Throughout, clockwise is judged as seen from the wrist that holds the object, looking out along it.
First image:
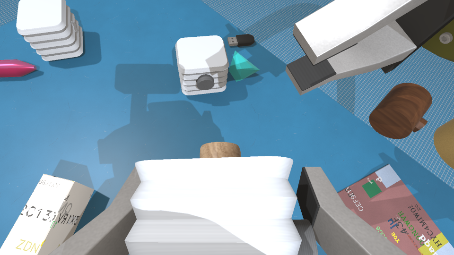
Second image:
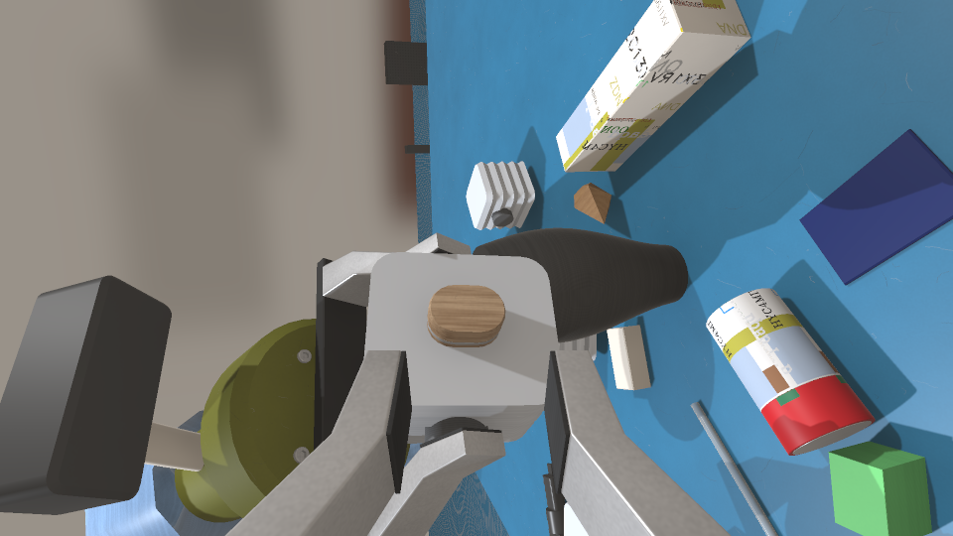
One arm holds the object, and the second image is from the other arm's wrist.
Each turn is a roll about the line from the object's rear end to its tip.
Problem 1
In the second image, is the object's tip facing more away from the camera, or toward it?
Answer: toward
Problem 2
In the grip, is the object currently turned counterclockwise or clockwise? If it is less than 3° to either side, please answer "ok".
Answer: counterclockwise
